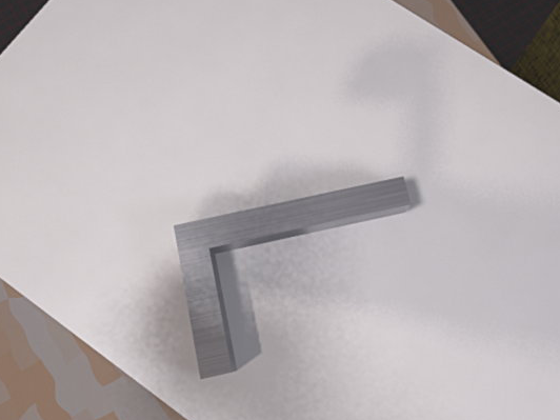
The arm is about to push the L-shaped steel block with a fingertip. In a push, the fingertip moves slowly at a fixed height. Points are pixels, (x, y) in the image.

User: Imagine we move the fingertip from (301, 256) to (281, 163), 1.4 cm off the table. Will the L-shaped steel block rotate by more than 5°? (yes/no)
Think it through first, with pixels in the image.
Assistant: In the image, it goes mostly up.
The center of mass is at (265, 250).
The push's line passes right of the center of mass.
Pushing up, right of the center of mass, turns it counterclockwise.
Answer: yes
